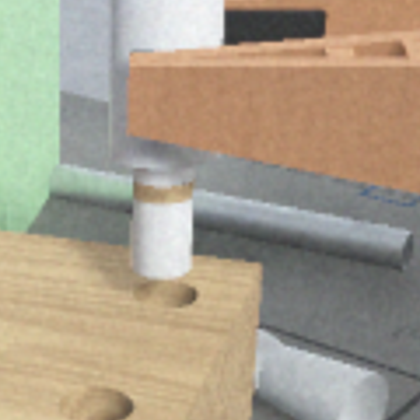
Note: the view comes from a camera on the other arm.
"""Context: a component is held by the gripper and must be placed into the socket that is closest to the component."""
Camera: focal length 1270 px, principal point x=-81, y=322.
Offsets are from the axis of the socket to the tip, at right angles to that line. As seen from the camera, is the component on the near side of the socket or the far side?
near

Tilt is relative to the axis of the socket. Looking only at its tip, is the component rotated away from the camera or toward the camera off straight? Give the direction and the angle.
Toward the camera, 4.8°

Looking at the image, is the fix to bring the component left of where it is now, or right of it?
The fix is to bring it right.

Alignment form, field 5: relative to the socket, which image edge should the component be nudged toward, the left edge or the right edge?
Right edge

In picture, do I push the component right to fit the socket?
Yes
